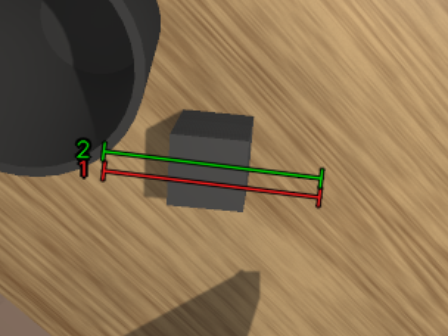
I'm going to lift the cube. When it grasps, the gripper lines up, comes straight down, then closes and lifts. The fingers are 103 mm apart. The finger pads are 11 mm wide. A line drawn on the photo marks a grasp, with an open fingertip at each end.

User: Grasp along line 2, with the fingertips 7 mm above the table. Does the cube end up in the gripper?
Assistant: Yes
